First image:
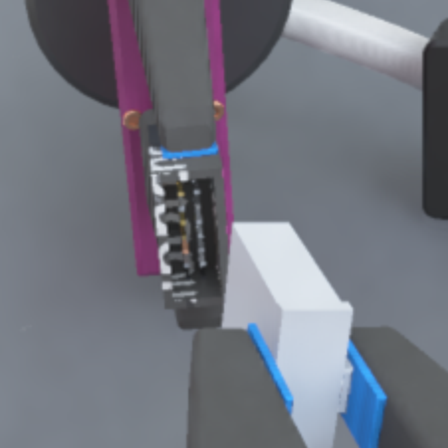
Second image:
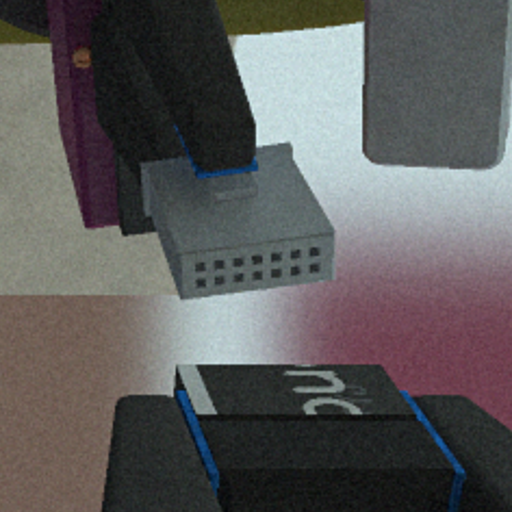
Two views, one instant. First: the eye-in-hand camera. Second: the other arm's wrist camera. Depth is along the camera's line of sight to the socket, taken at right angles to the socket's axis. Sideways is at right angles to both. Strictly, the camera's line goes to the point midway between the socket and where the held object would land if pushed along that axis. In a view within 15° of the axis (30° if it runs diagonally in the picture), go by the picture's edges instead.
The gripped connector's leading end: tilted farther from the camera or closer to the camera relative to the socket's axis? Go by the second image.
Farther
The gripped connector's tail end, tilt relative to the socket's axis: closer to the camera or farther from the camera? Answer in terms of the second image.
Closer
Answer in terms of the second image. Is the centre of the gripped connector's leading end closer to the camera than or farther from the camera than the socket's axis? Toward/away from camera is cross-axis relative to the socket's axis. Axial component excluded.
Closer
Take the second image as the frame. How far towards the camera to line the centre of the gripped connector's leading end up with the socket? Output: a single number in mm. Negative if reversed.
-3.8
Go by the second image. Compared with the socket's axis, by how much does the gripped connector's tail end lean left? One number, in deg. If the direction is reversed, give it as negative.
-4
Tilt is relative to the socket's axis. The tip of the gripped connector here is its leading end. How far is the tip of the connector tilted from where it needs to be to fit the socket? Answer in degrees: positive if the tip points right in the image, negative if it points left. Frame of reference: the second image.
-4°
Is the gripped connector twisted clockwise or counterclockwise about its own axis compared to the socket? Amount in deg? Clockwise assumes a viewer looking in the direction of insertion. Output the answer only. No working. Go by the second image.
Clockwise, 9°
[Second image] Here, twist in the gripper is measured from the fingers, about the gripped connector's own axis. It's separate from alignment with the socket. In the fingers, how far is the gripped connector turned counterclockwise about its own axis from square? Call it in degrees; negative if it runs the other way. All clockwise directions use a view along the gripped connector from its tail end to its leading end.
0
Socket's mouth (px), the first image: (193, 240)
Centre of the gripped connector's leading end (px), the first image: (252, 290)
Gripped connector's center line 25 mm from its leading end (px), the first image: (302, 385)
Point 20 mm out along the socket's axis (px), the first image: (201, 299)
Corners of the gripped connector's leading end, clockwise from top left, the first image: (232, 222), (288, 221), (271, 355), (218, 356)
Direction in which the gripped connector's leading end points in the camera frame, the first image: [-0.01, -0.42, 0.91]
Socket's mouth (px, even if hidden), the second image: (273, 405)
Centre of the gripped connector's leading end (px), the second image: (257, 267)
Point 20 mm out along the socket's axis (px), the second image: (234, 331)
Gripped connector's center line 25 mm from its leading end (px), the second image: (218, 181)
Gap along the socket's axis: 25.5 mm
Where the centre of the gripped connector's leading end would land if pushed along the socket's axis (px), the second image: (311, 354)
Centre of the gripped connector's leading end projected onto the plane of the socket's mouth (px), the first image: (235, 215)
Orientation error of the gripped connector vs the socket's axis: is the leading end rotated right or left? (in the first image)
Left
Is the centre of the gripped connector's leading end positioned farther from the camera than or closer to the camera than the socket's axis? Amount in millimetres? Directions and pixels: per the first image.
Closer, 3.0 mm
